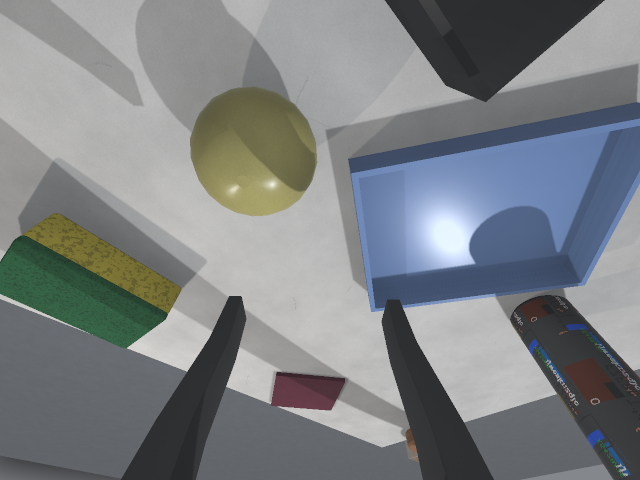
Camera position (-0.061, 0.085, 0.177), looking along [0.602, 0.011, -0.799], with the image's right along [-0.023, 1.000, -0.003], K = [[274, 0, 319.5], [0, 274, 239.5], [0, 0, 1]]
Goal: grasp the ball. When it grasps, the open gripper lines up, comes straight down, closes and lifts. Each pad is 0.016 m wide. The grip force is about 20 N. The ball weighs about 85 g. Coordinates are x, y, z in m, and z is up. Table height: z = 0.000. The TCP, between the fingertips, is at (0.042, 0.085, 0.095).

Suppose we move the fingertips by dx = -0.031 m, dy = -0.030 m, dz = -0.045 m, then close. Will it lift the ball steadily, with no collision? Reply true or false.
false
